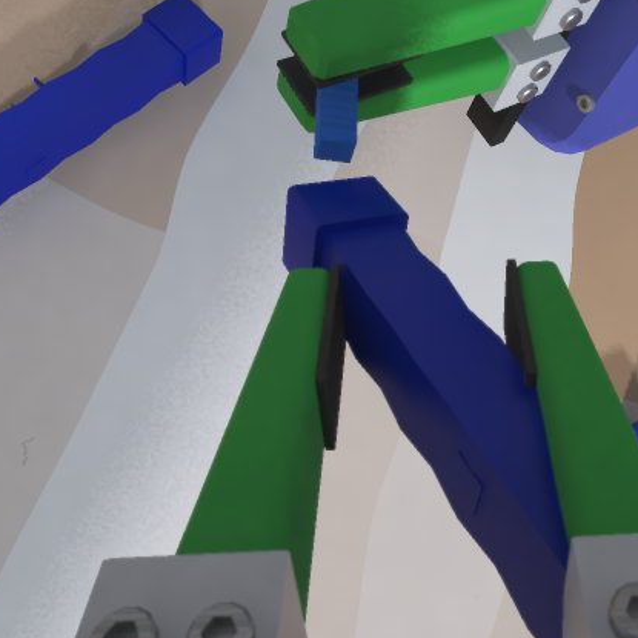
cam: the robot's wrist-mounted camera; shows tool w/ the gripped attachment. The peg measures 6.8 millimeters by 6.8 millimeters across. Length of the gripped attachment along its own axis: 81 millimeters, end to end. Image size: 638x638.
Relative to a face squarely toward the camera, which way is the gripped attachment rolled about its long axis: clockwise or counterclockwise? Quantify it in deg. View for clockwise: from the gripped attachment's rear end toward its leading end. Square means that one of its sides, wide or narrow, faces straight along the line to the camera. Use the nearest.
clockwise, 35°
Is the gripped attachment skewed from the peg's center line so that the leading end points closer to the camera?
no
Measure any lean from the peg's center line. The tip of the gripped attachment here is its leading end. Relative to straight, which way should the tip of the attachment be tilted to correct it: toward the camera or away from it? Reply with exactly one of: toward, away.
toward
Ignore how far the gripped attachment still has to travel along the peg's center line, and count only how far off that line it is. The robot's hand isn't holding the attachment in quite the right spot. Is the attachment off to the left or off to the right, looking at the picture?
It's off to the left.
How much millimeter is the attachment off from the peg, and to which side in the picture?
1 mm to the left
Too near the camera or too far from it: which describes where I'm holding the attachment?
Too far from it.
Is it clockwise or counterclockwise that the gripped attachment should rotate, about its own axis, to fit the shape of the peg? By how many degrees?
counterclockwise, 1°
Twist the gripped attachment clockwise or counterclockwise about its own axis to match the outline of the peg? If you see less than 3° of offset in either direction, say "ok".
ok
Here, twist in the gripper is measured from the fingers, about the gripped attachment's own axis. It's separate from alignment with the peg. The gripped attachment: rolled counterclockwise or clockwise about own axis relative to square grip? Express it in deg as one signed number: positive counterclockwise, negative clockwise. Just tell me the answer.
-12
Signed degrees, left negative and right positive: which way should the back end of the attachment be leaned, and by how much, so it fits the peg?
-24°
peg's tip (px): (335, 151)
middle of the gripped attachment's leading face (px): (328, 219)
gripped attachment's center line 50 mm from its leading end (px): (476, 417)
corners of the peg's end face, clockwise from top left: (321, 139), (354, 144), (348, 163), (316, 159)
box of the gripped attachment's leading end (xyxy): [281, 174, 376, 265]
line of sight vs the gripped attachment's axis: 41°
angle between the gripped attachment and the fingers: 28°
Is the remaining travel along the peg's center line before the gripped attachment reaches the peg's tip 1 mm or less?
no
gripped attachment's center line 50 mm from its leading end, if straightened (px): (319, 517)
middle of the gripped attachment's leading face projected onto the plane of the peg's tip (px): (330, 169)
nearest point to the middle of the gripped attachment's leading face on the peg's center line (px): (333, 203)
